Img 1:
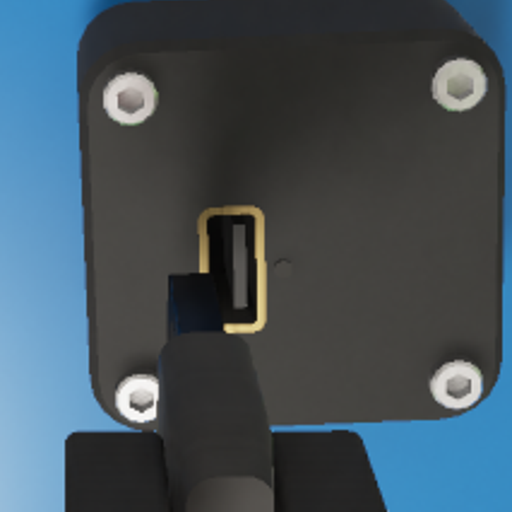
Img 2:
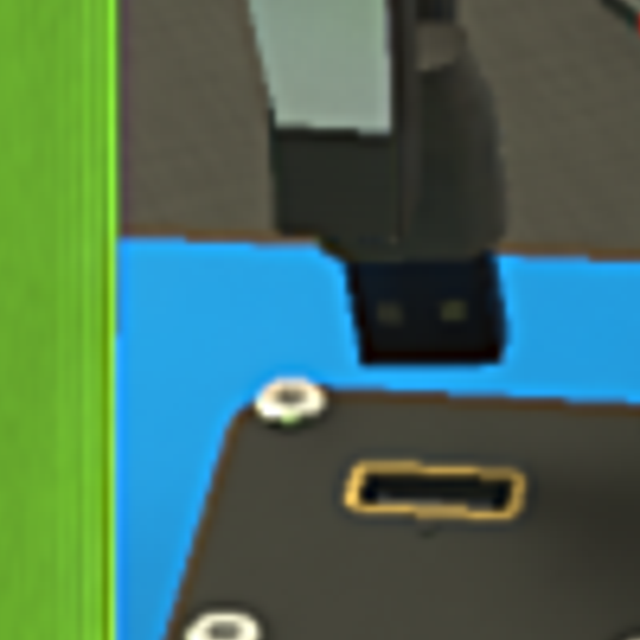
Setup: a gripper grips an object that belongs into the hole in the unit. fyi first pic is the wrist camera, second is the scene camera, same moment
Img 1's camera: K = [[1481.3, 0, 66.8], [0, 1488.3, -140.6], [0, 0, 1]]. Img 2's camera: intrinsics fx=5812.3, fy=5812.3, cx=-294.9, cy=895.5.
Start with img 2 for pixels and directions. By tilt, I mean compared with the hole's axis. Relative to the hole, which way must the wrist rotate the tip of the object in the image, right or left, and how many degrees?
Left, 7 degrees

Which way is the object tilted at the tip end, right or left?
Right

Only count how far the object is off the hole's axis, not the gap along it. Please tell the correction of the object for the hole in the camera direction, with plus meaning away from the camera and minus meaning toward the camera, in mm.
-6 mm

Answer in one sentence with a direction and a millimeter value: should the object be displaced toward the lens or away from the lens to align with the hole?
It should be displaced 6 mm toward the lens.

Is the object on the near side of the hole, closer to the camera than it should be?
No

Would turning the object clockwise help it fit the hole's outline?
No.

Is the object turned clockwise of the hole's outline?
Yes.

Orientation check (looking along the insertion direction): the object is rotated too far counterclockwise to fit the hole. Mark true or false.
False
